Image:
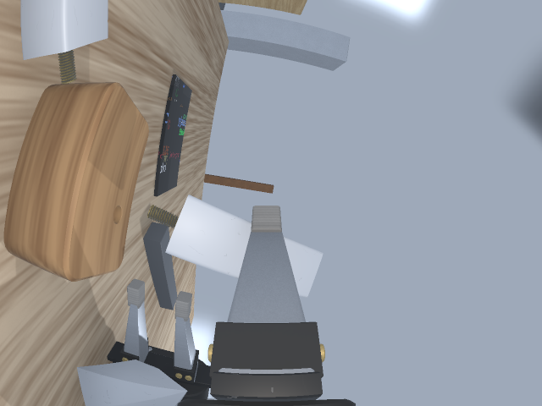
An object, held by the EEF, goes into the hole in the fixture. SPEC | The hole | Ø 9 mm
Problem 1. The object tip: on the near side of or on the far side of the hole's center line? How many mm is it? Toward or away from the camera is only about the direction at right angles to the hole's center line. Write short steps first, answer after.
Leading end at (150, 211), hole at (118, 214)
Gap along the axis ≈ 13.0 mm
Pushed straight in, it lands at (128, 206)
Its miss has a component of 9.2 px to the far side
Scale that way ≈ 0.84 px/mm
Offset = 9.2 / 0.84 = 11.0 mm
Answer: far side, 11.0 mm
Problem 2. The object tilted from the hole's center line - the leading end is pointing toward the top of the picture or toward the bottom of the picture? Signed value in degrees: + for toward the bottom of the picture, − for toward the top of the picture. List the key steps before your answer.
Leading end at (150, 211)
50 mm back along its center line: (236, 247)
If it were straight, that would be at (243, 227)
The difference has a component of 21.1 px toward the bottom of the picture
At about 1.91 px/mm, that's 21.1 / 1.91 = 11.0 mm
Its tail end leans asin(11.0 / 50) = 13° that way, so its leading end points toward the top of the picture
Answer: -13
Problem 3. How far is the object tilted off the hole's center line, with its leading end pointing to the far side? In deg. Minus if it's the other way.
-11
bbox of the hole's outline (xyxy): [113, 205, 122, 223]
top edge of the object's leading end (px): (152, 204)
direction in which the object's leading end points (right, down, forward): [-0.88, -0.39, -0.25]
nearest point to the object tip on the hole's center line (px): (140, 219)
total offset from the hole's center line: 12.0 mm
